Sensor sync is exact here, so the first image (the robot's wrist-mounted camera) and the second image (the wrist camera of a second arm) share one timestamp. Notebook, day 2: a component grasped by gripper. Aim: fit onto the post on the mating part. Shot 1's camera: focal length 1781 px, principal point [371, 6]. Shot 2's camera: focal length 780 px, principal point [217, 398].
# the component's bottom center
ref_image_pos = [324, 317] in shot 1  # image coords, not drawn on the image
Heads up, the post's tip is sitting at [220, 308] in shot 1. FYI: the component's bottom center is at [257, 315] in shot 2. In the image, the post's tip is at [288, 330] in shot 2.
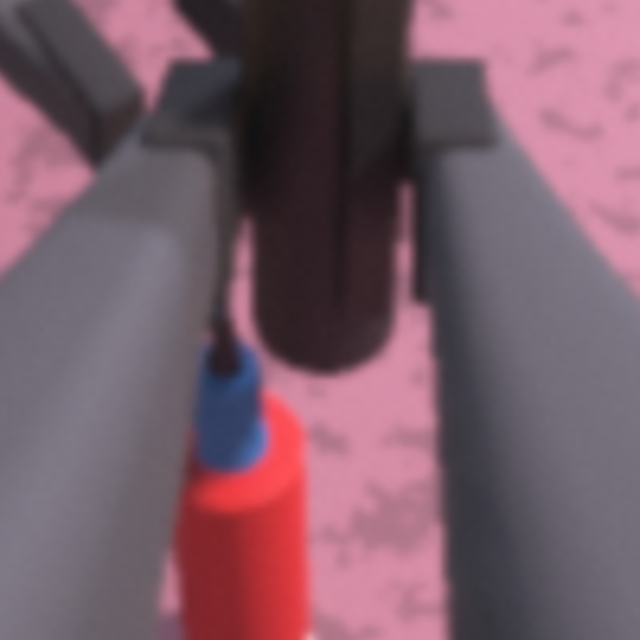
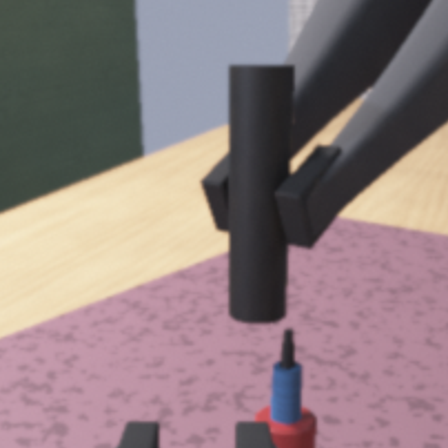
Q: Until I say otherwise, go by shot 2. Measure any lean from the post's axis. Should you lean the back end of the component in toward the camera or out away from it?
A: toward
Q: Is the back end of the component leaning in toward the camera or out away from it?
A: away
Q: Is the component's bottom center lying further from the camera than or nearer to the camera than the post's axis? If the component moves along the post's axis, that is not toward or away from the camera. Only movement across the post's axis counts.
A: further
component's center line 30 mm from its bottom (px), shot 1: [326, 61]
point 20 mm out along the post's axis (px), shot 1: [206, 140]
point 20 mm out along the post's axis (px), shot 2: [291, 229]
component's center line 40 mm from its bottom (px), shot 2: [261, 105]
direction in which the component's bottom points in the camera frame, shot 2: [0.00, 0.91, 0.42]
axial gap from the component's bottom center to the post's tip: 0.8 mm
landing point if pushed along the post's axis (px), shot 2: [257, 319]
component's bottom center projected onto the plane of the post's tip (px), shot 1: [324, 323]
